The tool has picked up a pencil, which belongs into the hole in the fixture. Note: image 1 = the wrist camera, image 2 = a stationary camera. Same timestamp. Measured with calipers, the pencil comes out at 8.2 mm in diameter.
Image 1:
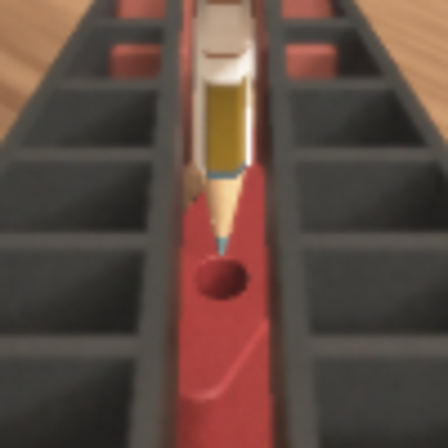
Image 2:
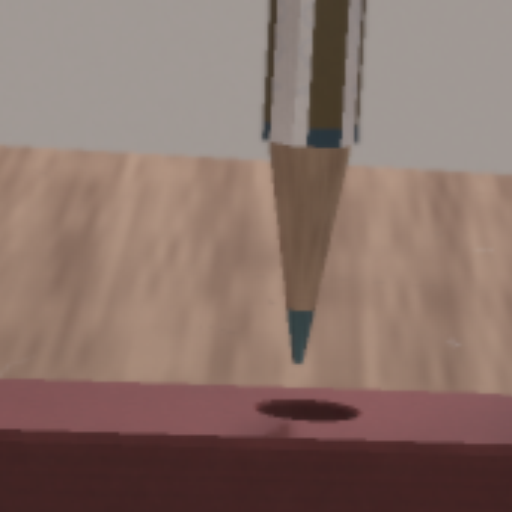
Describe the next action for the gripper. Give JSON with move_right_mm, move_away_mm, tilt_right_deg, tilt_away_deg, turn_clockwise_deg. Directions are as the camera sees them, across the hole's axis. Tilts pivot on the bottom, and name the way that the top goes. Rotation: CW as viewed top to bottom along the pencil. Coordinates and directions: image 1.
{"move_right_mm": -0.1, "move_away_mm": -1.3, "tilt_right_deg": 0, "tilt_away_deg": 0, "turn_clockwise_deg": 0}
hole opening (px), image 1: (220, 277)
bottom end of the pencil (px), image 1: (221, 252)
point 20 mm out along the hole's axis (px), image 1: (220, 183)
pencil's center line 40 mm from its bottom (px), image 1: (223, 52)
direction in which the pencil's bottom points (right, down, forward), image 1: [-0.01, 0.81, 0.58]
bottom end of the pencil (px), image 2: (297, 363)
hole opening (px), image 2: (307, 410)
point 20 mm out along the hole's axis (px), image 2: (320, 179)
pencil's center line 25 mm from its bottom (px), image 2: (313, 73)
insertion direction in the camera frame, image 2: [-0.04, 0.99, 0.11]
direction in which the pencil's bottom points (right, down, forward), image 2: [-0.05, 0.99, 0.10]
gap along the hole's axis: 4.1 mm
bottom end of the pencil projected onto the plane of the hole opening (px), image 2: (295, 410)
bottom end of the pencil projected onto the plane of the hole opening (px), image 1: (221, 271)
